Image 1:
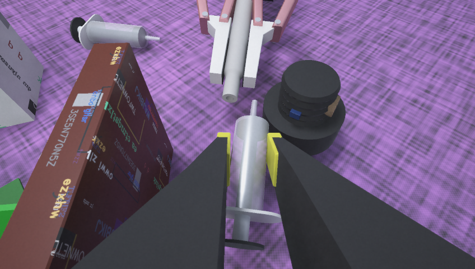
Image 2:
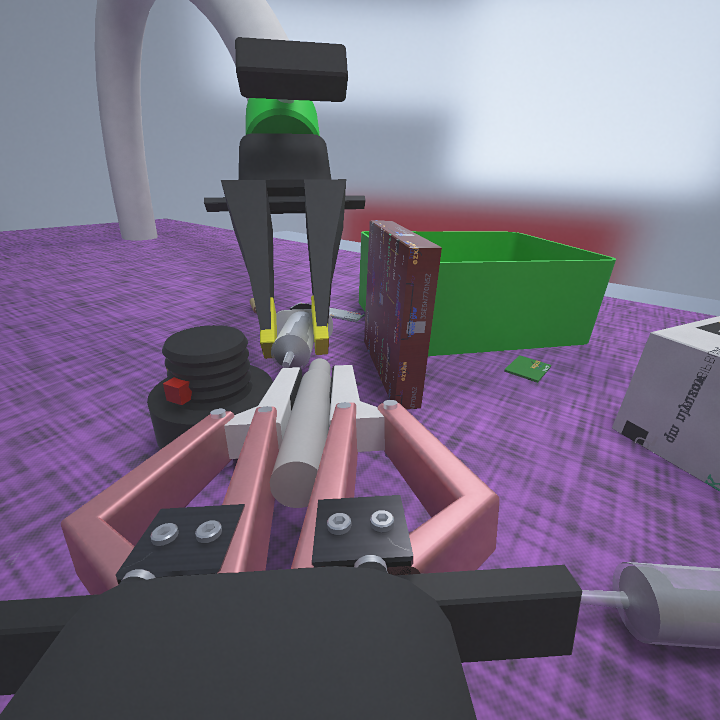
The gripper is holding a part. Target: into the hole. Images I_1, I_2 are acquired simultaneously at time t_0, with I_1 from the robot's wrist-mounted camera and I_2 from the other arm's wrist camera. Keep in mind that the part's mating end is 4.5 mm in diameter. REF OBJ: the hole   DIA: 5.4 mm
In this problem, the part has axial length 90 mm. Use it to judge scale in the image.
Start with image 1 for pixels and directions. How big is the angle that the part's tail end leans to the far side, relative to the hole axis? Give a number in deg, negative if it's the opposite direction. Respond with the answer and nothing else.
-2.6
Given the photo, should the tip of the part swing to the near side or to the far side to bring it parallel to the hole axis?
near side
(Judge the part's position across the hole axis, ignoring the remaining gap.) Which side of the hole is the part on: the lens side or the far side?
the lens side
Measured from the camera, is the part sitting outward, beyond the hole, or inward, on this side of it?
Inward
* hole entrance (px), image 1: (229, 98)
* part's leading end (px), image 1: (254, 101)
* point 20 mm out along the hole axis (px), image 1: (225, 124)
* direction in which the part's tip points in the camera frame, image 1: [0.12, -0.87, 0.47]
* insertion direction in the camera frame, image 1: [0.12, -0.90, 0.43]
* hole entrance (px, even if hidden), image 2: (320, 368)
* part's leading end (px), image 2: (285, 365)
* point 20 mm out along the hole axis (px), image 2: (322, 356)
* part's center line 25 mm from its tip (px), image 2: (292, 349)
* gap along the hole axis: 1.4 mm
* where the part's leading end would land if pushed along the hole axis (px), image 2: (285, 366)
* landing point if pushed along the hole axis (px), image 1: (254, 99)
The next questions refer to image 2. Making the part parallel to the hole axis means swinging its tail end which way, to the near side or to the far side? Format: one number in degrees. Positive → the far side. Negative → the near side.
2.5
